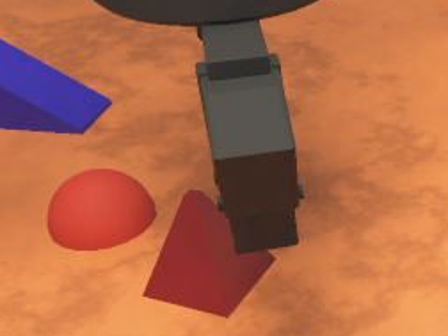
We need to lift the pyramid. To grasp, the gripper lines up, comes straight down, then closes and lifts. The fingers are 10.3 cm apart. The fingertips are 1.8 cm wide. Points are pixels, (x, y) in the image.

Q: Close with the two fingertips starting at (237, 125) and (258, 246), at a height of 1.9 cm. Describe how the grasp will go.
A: A finger catches its edge, and pushes it aside.
